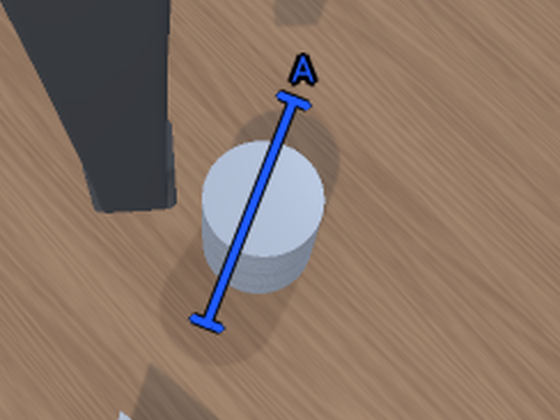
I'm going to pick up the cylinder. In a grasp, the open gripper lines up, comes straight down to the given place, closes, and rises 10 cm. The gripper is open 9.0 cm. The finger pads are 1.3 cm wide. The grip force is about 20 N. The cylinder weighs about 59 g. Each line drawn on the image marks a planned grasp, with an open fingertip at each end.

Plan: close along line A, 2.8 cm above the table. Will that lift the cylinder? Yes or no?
Yes
